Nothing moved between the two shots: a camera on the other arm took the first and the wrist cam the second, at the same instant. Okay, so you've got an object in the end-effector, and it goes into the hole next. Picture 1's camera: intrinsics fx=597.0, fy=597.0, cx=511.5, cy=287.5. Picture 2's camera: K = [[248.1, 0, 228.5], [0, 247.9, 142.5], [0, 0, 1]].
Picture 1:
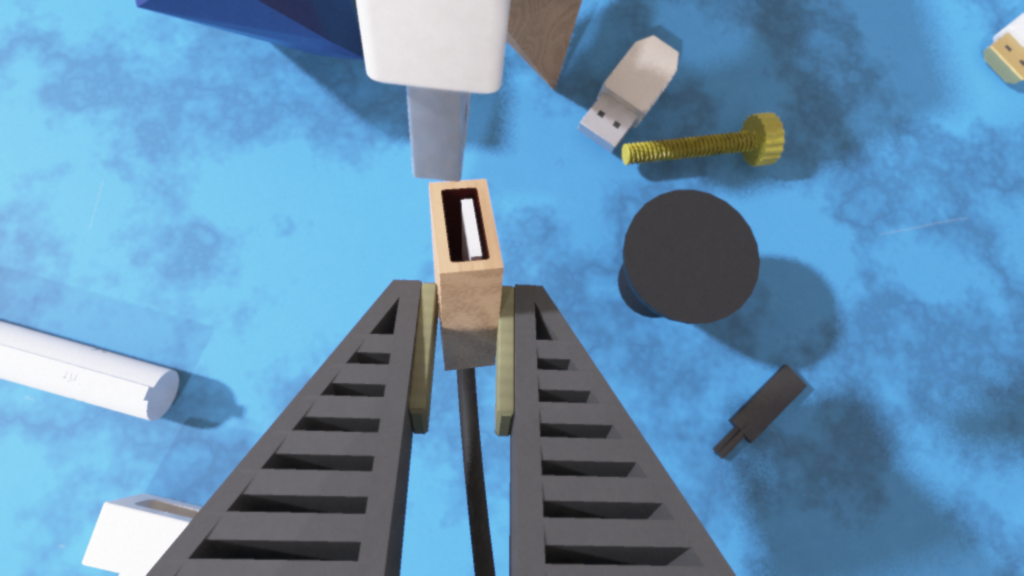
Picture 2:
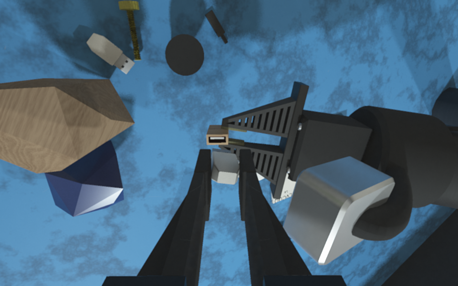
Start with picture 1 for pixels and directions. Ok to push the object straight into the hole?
Not yet. Tilt the object's rear end 8° to the far side, pivoting on its leading end. Turn it 12° counterclockwise, as seen from its rear end. Move the object 2.1 mm right and 3.7 mm to the far side. Then slide it straight in.

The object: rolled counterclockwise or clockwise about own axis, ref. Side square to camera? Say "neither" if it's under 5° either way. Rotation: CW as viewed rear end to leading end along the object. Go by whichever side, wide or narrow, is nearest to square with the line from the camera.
Clockwise

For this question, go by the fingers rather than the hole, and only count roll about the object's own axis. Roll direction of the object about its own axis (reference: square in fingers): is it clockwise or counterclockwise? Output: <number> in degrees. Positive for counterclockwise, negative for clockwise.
-10
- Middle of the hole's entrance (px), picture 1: [464, 223]
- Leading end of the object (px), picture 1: [443, 133]
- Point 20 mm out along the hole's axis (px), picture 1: [464, 85]
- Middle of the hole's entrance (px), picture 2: [217, 139]
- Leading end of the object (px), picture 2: [220, 152]
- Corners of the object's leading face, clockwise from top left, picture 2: [212, 147], [230, 150], [229, 156], [211, 154]
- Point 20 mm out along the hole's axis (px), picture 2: [215, 150]
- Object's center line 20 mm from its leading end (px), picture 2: [224, 165]
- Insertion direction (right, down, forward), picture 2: [0.02, -0.35, 0.94]
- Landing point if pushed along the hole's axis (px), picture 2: [222, 142]
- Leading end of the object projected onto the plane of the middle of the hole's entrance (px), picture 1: [447, 245]
